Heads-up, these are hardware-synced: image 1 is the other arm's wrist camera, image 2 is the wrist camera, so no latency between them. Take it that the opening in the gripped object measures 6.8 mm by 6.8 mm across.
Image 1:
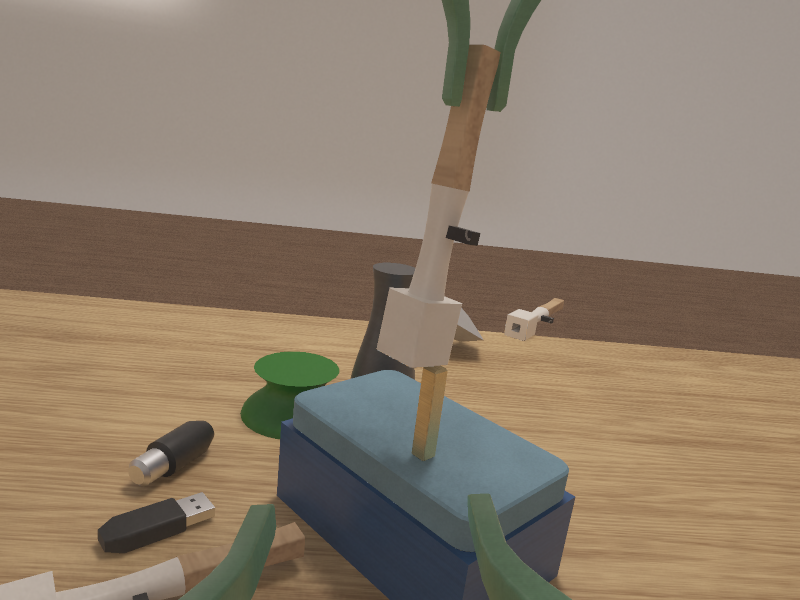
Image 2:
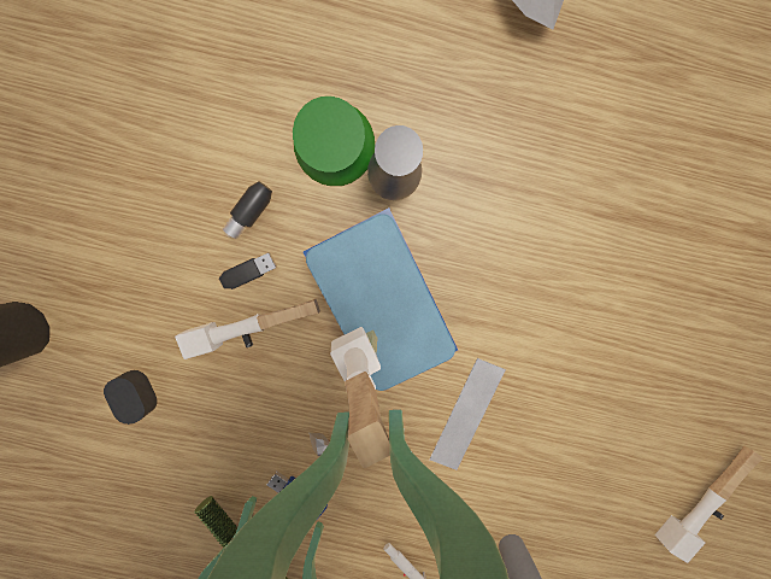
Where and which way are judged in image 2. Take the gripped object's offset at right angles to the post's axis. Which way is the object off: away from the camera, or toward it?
toward
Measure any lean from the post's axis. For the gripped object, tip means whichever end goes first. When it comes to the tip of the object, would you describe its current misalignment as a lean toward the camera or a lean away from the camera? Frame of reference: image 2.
Away
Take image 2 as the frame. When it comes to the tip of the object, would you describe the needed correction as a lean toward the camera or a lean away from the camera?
Toward
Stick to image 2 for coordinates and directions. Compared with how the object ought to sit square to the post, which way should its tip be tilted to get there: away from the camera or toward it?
Toward it
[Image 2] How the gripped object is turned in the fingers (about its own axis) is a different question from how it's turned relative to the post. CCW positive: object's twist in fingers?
+22°
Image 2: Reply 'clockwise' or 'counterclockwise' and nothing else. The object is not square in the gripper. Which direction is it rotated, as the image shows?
counterclockwise
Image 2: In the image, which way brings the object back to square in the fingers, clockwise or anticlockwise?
clockwise
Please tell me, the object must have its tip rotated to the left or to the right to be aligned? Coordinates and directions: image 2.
To the right.
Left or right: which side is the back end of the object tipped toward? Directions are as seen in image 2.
Right
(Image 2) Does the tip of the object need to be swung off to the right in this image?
Yes.
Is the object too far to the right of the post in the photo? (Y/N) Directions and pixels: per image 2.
N
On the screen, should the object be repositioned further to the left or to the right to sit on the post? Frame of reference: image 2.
It should be repositioned further to the right.
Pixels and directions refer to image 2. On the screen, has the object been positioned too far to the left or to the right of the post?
It has been positioned too far to the left.
